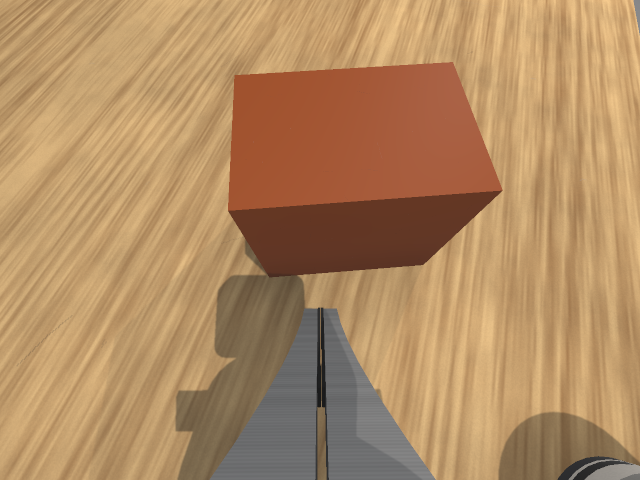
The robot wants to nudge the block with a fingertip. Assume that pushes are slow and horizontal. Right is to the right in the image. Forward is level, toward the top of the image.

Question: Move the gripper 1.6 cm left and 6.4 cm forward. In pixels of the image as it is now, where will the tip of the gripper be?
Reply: [284, 171]

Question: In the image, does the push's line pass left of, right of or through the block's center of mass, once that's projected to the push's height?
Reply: Left of it

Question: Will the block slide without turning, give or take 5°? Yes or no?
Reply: No
